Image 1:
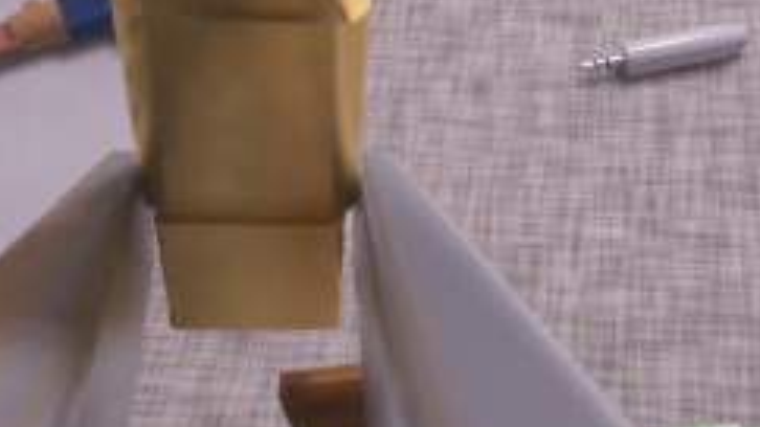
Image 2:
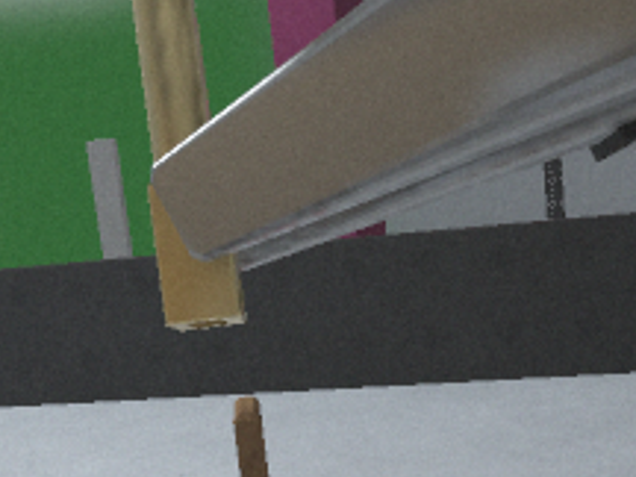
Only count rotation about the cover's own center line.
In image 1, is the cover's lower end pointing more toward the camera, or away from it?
away
